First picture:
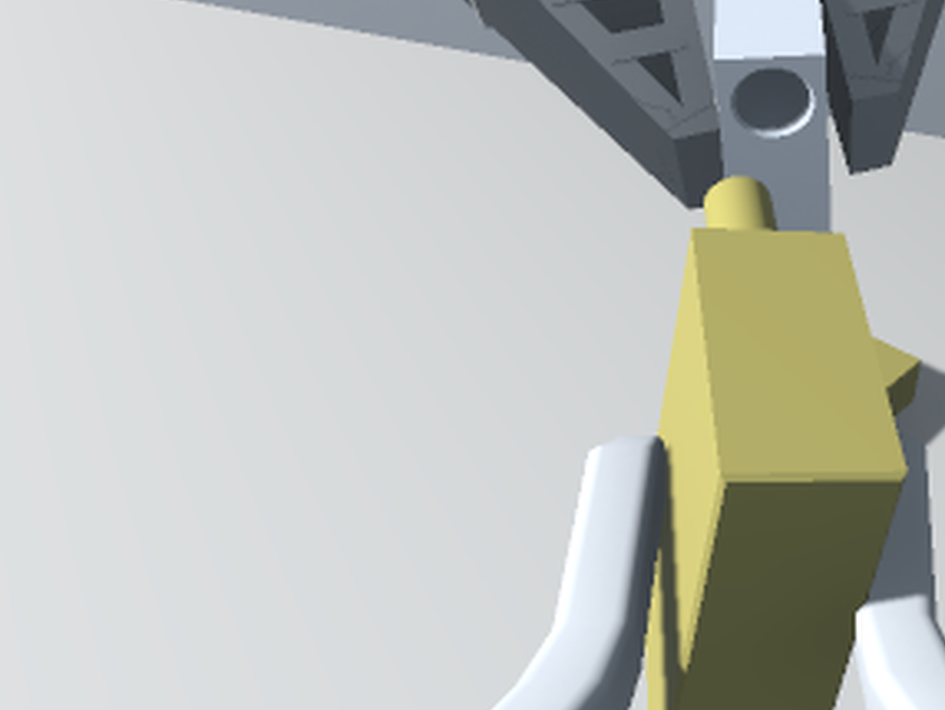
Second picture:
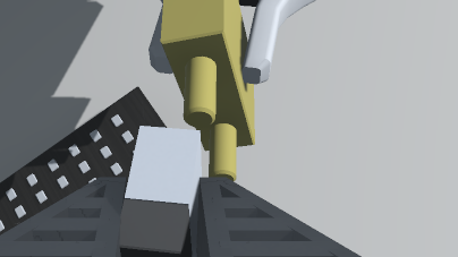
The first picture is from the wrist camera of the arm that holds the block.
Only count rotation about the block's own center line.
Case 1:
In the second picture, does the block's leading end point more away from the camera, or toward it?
toward
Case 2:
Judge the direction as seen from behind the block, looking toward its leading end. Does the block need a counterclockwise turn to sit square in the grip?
yes
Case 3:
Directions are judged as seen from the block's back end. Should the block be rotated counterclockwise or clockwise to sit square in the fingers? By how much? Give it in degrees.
counterclockwise, 12°
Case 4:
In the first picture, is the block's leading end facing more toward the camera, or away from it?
away
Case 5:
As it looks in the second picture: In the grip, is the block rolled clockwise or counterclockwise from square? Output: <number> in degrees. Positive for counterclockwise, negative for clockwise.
12
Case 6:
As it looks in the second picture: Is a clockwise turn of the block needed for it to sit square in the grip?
yes
